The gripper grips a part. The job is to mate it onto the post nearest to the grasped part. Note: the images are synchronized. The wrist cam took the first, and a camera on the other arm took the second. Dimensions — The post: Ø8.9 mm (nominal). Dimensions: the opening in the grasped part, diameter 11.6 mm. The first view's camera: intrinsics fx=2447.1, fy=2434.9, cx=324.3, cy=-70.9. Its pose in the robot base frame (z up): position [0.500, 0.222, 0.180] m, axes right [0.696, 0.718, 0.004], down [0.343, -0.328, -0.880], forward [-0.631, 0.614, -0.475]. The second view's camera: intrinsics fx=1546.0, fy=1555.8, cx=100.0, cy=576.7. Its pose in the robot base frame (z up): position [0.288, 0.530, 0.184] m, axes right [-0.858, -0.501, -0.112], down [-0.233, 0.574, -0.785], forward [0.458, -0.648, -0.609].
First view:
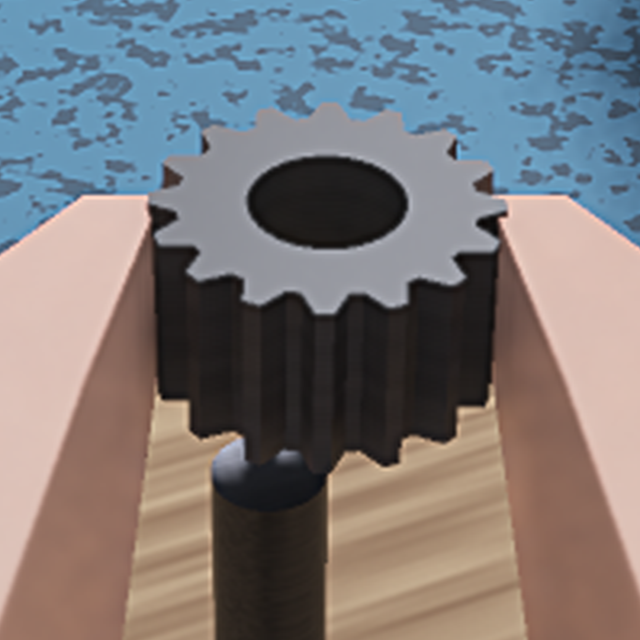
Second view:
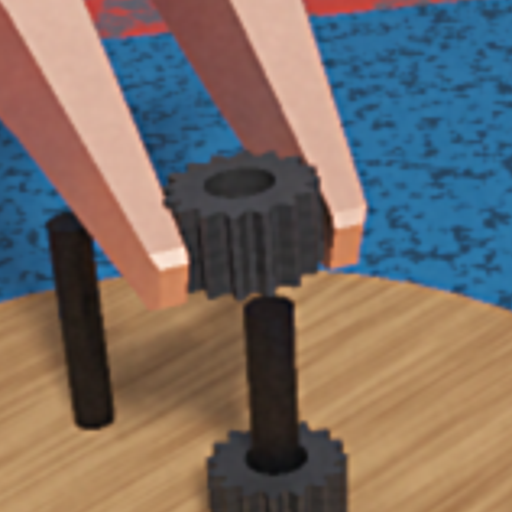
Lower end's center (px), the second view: (245, 263)
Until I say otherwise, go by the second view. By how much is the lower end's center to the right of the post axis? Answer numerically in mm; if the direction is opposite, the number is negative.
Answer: -3.4
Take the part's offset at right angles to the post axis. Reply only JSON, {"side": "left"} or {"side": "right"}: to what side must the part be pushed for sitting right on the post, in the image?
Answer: {"side": "right"}
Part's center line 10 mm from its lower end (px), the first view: (326, 247)
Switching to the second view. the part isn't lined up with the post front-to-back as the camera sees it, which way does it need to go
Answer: back, away from the camera
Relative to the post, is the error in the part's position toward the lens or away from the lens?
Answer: Toward the lens
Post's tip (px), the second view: (268, 306)
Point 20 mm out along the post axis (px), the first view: (267, 256)
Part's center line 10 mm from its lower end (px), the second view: (241, 207)
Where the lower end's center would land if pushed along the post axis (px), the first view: (324, 457)
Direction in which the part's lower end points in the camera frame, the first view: [-0.01, 0.87, 0.49]
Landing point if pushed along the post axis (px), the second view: (248, 316)
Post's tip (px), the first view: (269, 471)
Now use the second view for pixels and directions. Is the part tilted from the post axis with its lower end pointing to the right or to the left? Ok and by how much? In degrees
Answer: Right, 1 degree
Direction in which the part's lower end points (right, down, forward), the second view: [0.13, 0.79, 0.60]
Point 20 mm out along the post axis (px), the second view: (263, 196)
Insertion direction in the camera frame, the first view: [0.00, 0.88, 0.47]
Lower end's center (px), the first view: (324, 356)
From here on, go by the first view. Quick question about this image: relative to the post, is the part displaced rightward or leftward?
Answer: It's displaced rightward.
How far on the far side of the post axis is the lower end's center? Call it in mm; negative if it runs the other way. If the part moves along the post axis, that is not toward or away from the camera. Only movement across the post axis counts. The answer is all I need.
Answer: +1.6
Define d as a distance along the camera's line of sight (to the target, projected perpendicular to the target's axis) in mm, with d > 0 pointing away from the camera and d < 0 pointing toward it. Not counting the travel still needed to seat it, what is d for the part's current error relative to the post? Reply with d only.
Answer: 1.6
